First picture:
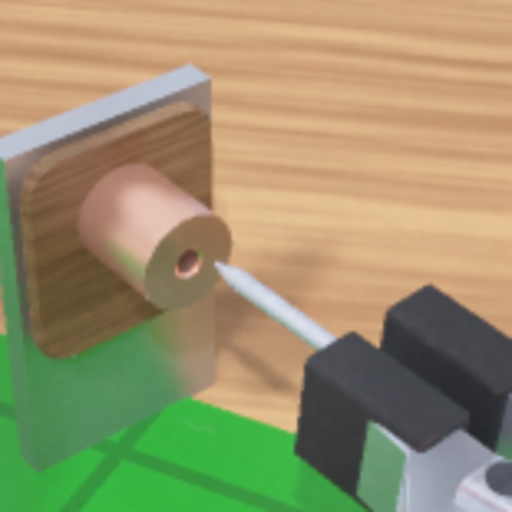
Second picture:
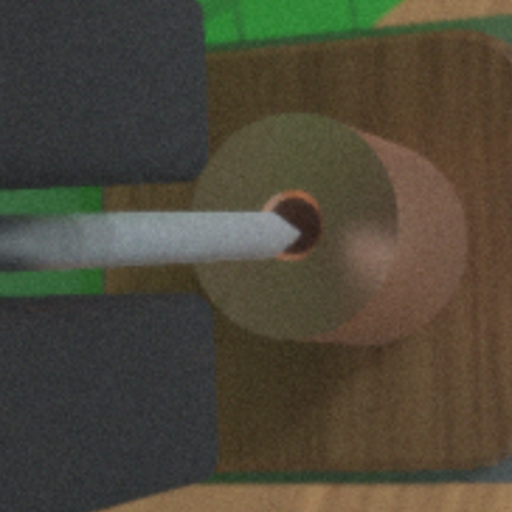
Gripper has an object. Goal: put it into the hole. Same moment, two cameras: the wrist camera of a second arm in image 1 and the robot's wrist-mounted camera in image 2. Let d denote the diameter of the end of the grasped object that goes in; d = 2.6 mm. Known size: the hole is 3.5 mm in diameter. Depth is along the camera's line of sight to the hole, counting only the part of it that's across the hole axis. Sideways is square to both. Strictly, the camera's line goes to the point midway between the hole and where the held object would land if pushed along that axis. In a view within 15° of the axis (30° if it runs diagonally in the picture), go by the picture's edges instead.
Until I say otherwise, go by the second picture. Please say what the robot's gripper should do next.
Tilt the object's rear end 6° toward the top of the picture and 3° nearer to the camera, pivoting on its tip. Move the object 2 mm further from the camera. Then guide it straight in.
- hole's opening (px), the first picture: (189, 262)
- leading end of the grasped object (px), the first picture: (215, 262)
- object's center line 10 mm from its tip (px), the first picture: (271, 304)
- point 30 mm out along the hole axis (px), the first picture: (347, 386)
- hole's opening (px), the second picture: (291, 225)
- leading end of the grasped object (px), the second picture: (297, 234)
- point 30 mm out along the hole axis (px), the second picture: (40, 168)
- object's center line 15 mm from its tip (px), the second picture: (166, 238)
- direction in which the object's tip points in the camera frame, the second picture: [0.42, -0.01, 0.91]
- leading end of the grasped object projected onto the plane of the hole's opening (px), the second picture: (322, 239)
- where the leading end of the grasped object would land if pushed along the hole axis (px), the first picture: (194, 247)
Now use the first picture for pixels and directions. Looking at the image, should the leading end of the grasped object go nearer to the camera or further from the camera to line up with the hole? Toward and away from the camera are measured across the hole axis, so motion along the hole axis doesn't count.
further
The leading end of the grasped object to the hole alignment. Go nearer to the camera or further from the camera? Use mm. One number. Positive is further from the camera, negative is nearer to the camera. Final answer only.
1
